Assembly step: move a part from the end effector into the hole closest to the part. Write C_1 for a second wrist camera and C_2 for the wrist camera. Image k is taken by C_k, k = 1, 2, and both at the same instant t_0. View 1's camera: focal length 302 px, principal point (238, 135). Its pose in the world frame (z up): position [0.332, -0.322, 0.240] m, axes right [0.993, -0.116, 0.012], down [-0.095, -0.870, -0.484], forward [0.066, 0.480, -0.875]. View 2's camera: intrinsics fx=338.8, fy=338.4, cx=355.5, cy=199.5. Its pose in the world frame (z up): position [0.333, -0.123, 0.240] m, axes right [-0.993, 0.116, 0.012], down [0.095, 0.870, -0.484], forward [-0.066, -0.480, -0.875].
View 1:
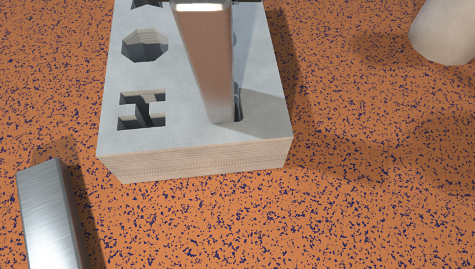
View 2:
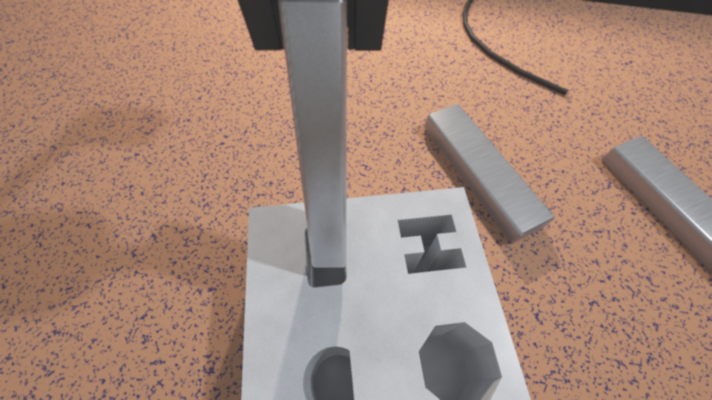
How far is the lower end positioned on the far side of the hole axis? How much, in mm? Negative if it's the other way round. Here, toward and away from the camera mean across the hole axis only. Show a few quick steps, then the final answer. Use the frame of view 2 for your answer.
View 2: lower end at (330, 243), hole at (324, 254)
View 1: lower end at (221, 101), hole at (226, 101)
Let g be the gap along the axis, d the offset away from view 2's camera, and s the offset to the right in view 2
s ≈ 4.0 mm
In view 2 it looks 5.2 mm out along the axis: 0.35 g + 0.94 d - 0.03 s = 5.2
In view 1 it looks 0.2 mm out along the axis: 0.58 g - 0.81 d - 0.12 s = 0.2
Solving: g = 6.0 mm, d = 3.4 mm
=> 3.4
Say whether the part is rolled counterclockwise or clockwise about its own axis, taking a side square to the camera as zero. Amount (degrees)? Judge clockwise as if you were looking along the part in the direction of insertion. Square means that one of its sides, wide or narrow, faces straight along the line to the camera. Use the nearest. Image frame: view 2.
clockwise, 5°
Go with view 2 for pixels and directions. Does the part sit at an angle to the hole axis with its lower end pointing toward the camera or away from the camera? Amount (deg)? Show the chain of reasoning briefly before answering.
Lower end at (330, 243)
50 mm back along its center line: (326, 176)
If it were straight, that would be at (323, 200)
The difference has a component of 25.1 px away from the camera
At about 1.93 px/mm, that's 25.1 / 1.93 = 13.0 mm
Its top leans asin(13.0 / 50) = 15° that way, so its lower end points toward the camera
=> toward, 15°
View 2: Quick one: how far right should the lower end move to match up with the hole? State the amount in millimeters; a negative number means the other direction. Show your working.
Lower end at (330, 243), hole at (324, 254)
Gap along the axis ≈ 6.0 mm
Pushed straight in, it lands at (330, 247)
Its miss has a component of 7.0 px right
Scale that way ≈ 1.76 px/mm
Offset = 7.0 / 1.76 = 4.0 mm
=> -4.0
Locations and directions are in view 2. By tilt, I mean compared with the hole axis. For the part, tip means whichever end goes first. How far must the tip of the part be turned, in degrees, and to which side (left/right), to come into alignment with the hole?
4 degrees, right
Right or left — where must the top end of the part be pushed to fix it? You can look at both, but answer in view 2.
It must be pushed to the left.
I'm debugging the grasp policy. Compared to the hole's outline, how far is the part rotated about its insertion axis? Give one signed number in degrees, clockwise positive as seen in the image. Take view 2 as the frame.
6°
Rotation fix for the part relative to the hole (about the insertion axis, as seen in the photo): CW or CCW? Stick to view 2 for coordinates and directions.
CCW
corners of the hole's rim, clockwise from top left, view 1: (210, 82), (238, 80), (244, 120), (213, 123)
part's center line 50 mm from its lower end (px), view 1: (217, 70)
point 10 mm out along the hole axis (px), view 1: (226, 92)
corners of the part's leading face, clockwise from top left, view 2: (317, 222), (344, 222), (344, 266), (313, 266)
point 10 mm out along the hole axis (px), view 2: (323, 247)
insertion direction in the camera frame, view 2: [-0.01, 0.48, 0.87]
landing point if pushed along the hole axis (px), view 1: (222, 105)
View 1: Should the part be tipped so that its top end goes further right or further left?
right
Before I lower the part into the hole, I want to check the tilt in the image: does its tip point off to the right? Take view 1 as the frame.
Yes
